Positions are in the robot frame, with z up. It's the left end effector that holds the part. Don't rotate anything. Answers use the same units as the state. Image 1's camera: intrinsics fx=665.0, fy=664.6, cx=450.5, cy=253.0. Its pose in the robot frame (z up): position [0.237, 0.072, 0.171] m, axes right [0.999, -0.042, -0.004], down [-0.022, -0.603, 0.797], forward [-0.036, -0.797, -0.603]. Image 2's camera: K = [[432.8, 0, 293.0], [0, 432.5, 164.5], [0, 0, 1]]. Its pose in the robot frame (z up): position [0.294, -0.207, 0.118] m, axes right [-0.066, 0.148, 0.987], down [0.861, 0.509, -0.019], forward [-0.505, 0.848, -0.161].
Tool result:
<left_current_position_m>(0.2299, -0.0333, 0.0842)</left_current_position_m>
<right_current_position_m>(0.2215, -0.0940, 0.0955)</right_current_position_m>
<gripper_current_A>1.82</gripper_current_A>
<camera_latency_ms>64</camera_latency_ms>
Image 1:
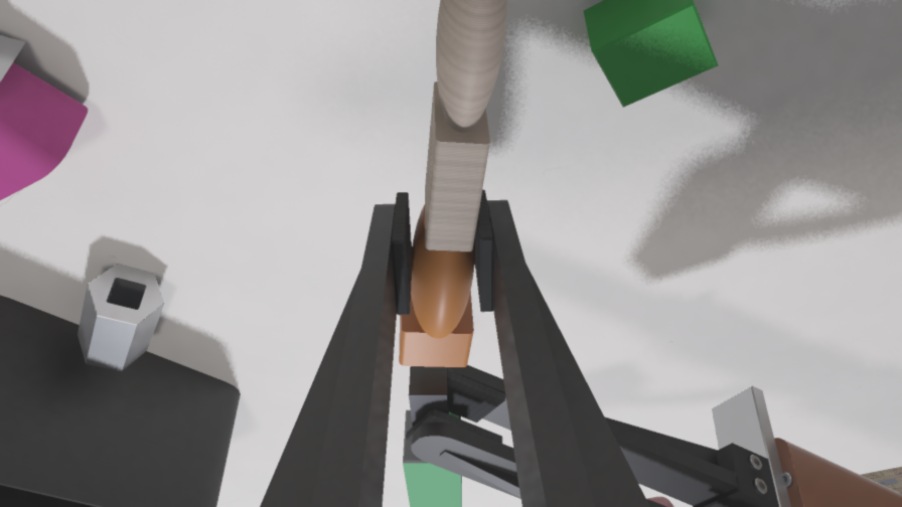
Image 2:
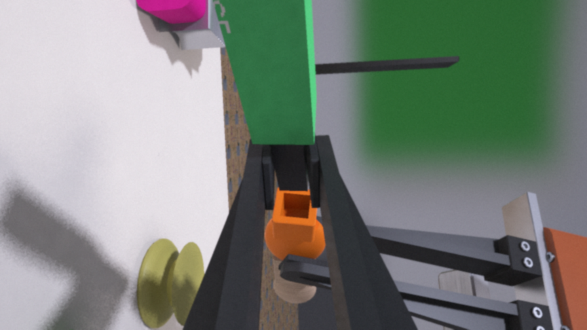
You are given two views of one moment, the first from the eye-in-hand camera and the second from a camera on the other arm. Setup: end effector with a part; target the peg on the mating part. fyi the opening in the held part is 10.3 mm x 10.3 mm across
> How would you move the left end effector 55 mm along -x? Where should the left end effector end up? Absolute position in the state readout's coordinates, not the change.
(0.1749, -0.0333, 0.0842)
